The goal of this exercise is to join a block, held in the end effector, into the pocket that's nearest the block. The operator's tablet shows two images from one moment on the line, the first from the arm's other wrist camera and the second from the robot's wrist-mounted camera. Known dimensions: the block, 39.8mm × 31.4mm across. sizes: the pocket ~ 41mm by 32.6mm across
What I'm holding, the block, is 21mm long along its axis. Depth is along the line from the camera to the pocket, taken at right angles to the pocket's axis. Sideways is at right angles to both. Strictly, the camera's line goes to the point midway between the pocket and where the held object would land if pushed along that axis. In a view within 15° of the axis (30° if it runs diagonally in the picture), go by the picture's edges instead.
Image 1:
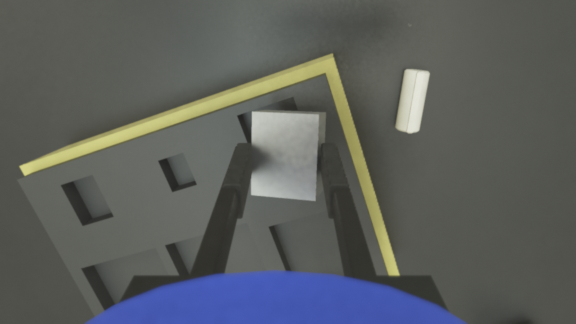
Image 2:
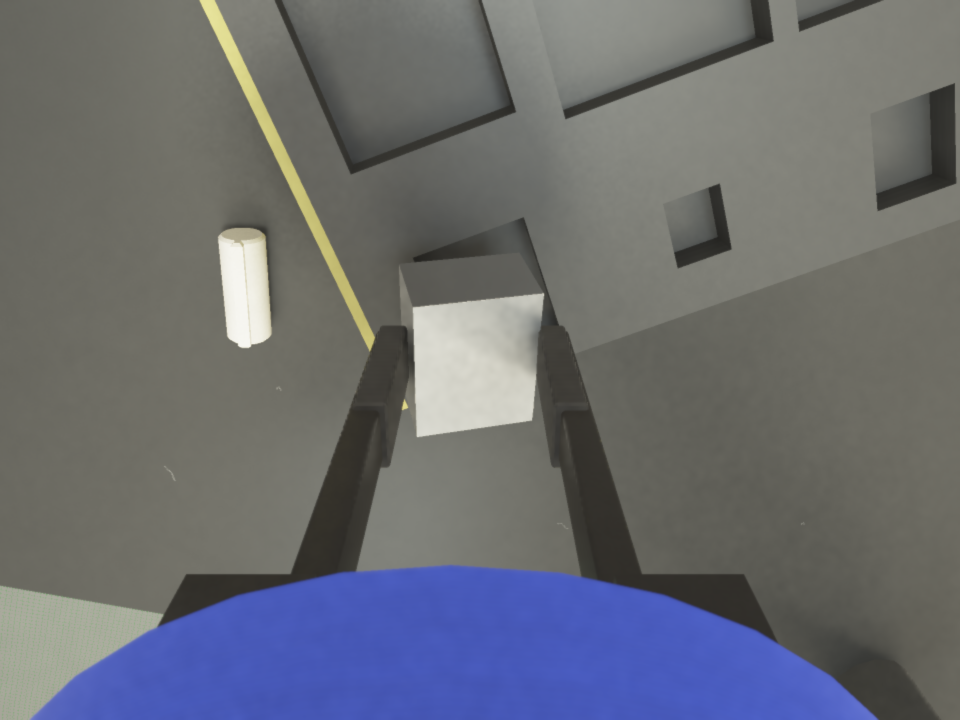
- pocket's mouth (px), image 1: (277, 141)
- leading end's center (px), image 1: (294, 150)
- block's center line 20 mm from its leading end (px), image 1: (284, 156)
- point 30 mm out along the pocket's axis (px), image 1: (269, 157)
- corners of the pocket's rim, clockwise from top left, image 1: (236, 115), (293, 96), (317, 166), (262, 182)
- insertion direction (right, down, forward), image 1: [0.10, -0.31, 0.95]
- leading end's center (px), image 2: (459, 323)
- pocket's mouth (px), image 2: (491, 301)
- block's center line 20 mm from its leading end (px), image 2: (476, 366)
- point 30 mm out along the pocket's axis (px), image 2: (504, 349)
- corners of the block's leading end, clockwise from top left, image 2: (398, 263), (519, 252), (511, 374), (404, 388)
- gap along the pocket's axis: 14.6 mm
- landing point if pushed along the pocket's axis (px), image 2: (455, 301)
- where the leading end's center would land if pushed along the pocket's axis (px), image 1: (296, 142)
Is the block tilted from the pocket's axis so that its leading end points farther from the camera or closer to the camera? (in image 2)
closer
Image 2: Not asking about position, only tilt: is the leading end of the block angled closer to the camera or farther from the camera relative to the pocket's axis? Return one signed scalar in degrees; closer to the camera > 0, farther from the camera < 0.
10
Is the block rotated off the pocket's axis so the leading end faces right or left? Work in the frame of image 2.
left
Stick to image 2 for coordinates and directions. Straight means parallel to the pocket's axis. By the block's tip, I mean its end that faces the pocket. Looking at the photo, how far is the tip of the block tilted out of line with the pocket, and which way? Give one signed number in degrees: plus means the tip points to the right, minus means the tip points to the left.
-7°
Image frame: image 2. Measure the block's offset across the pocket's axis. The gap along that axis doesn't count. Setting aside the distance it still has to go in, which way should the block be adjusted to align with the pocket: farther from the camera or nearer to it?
Farther
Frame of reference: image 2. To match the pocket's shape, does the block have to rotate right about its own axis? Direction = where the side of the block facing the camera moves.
no
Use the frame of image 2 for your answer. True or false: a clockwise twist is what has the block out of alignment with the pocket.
True
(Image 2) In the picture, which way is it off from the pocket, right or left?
left
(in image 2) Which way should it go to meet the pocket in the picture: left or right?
Right
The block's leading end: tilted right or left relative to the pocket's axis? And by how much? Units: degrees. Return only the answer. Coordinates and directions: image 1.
right, 11°
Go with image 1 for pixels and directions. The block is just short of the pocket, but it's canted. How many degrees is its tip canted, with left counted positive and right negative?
-11°
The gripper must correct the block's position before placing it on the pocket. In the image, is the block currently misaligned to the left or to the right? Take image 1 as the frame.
To the right
